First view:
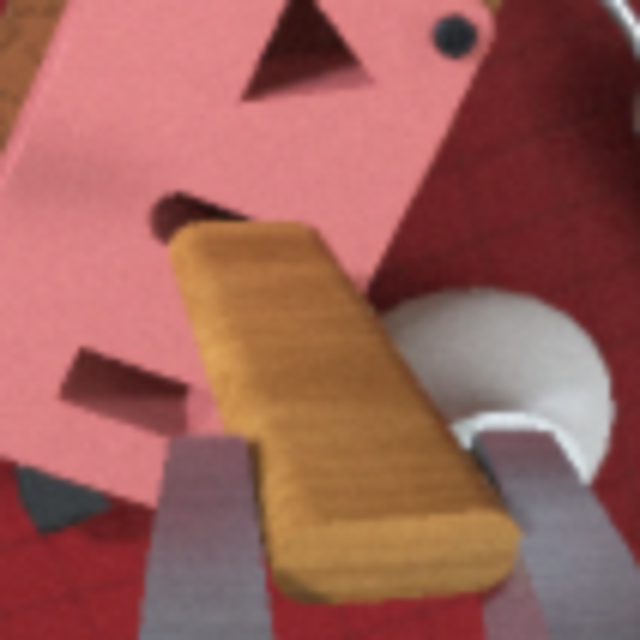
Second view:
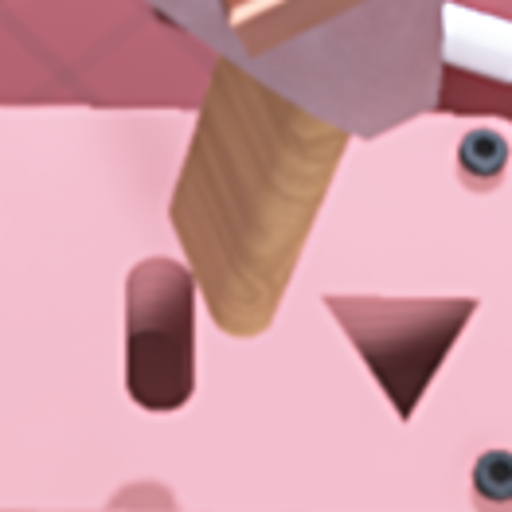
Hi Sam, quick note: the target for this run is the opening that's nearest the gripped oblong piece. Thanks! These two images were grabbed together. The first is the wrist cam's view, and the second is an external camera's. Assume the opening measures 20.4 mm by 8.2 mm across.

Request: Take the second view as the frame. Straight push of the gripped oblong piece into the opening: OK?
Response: No. Tilt the gripped oblong piece's tail end 5.3 degrees left, pivoting on its tip. Twist it 21.1 degrees clockwise, as seen from its tail end. Shift the gripped oblong piece 5.6 mm left and 1.1 mm toward the camera. Then guide it straight in.
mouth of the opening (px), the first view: (218, 235)
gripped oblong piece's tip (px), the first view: (247, 251)
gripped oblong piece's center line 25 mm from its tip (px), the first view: (284, 326)
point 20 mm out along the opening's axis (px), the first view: (232, 297)
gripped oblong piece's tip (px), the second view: (221, 260)
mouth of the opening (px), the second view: (160, 333)
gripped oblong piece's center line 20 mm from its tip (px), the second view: (253, 175)
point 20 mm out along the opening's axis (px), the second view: (171, 252)
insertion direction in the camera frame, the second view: [-0.01, 0.39, 0.92]
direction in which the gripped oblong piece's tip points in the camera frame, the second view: [-0.09, 0.37, 0.92]
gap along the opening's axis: 17.8 mm
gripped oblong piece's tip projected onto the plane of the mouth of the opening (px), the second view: (209, 332)
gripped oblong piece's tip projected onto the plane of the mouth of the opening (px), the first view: (233, 199)
